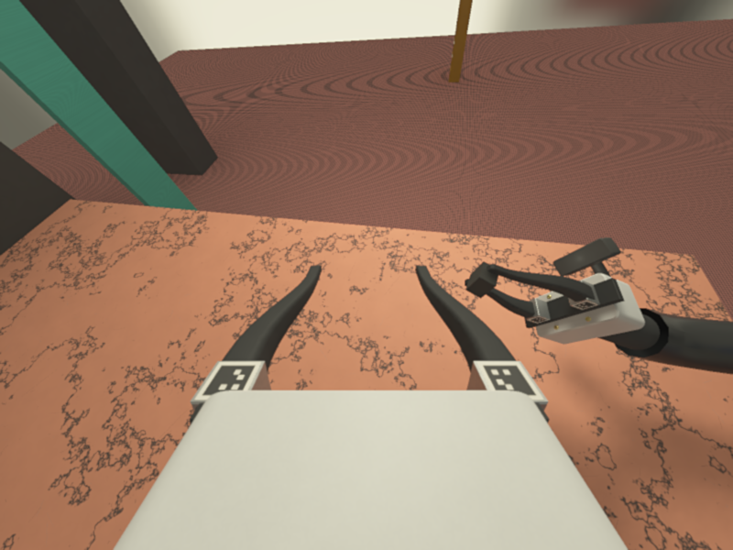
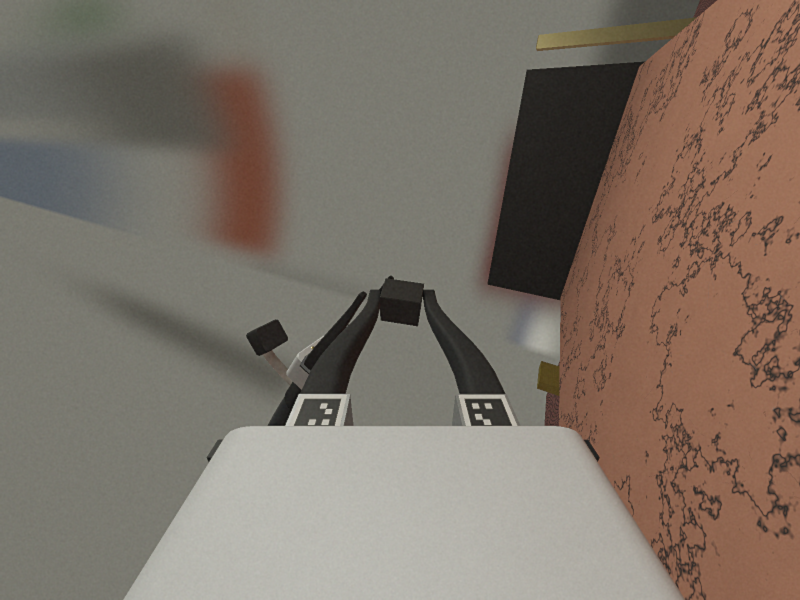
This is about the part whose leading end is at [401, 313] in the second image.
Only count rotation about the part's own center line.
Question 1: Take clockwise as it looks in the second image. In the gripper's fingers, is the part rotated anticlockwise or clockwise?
clockwise
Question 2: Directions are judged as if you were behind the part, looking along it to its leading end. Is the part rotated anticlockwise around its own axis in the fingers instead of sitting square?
no
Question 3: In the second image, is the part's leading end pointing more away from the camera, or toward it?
away
